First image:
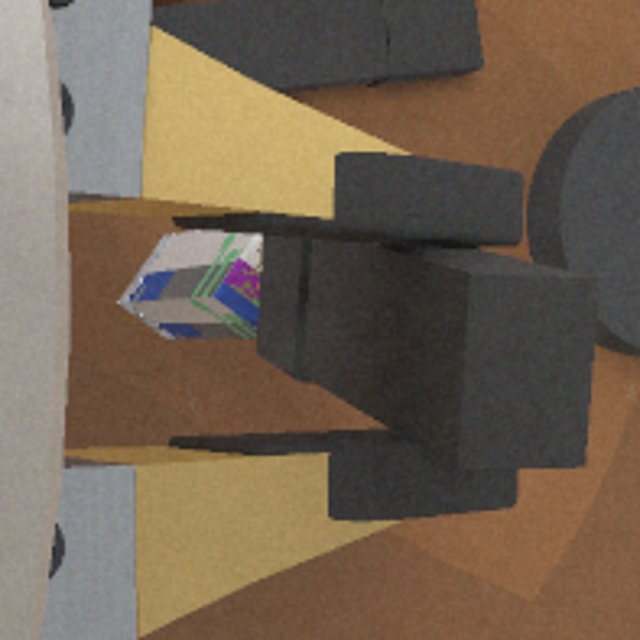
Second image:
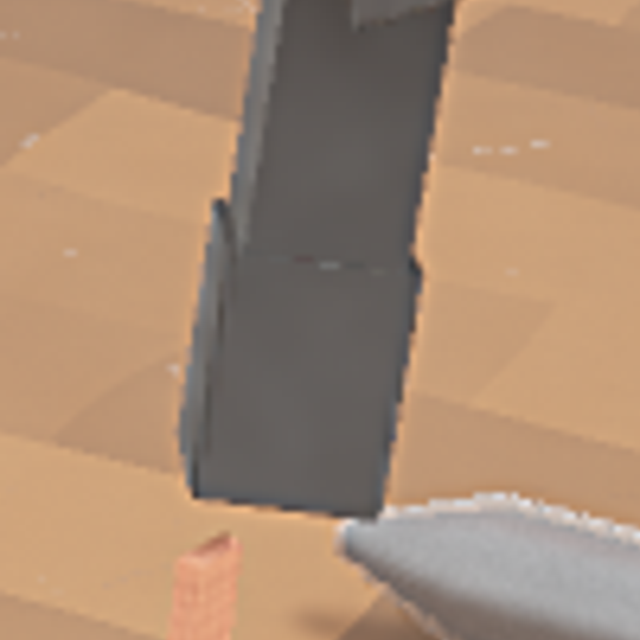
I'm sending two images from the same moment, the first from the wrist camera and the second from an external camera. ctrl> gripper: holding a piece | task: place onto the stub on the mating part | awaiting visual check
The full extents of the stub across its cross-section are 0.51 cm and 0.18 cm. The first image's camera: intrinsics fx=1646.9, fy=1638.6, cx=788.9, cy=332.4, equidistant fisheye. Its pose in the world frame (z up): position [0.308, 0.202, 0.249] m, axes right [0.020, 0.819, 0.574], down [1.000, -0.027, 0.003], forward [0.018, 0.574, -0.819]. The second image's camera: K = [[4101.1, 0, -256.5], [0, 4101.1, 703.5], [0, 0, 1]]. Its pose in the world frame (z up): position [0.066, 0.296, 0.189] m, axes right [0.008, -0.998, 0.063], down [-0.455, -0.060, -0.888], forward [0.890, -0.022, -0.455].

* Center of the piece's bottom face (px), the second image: [275, 478]
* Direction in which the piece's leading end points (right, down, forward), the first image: [-0.53, -0.13, 0.84]
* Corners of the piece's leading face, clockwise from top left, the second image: [174, 434], [358, 457], [382, 524], [188, 500]
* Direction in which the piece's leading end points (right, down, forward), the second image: [-0.12, 0.94, 0.33]
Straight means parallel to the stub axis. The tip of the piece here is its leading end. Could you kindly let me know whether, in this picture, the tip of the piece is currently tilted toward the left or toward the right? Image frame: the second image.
The tip is tilted toward the left.
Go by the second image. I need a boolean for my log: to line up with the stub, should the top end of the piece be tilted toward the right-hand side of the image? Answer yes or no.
no
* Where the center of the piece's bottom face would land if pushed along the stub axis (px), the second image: [268, 536]
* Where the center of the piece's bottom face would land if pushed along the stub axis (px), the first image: [302, 286]
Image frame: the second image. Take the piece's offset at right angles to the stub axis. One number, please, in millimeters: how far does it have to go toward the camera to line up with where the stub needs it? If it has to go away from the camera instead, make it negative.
+2.3 mm
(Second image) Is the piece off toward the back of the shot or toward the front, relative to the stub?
Toward the back
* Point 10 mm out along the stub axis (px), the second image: [229, 399]
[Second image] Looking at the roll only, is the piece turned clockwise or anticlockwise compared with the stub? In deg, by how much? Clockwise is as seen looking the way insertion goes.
Anticlockwise, 34 deg
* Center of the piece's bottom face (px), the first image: [314, 286]
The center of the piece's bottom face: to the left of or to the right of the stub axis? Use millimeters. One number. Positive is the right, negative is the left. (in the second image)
3.5
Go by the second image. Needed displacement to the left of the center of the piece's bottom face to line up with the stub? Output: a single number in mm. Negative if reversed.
3.5
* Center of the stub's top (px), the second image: [211, 544]
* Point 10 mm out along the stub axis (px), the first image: [368, 267]
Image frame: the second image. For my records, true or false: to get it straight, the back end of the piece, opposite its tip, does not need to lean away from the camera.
True
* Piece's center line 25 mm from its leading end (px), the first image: [388, 316]
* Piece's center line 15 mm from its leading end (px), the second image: [314, 248]
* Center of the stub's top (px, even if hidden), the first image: [335, 270]
